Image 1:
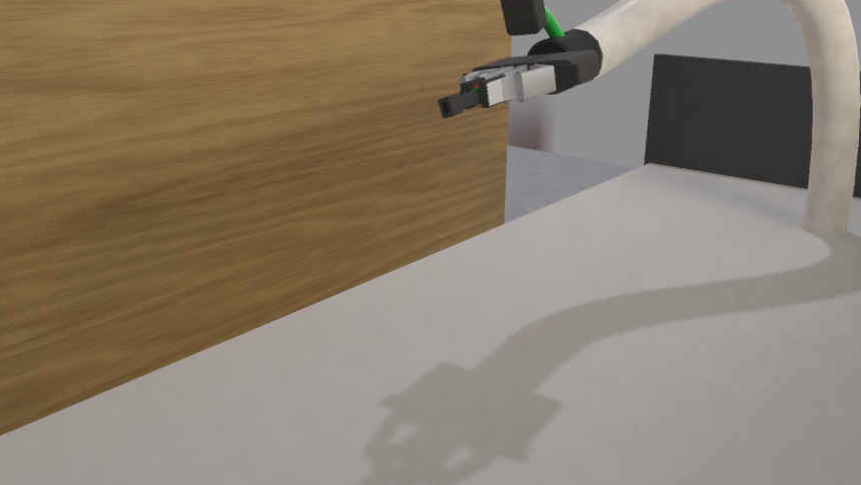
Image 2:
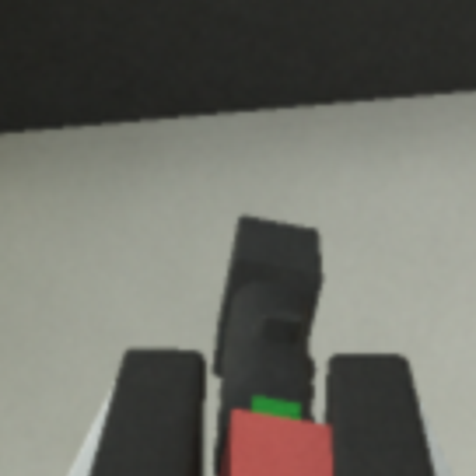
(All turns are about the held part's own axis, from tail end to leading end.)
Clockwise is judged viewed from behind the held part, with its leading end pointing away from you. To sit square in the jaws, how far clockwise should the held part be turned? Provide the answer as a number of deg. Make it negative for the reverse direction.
-10

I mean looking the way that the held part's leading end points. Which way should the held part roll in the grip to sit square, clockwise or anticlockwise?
Anticlockwise
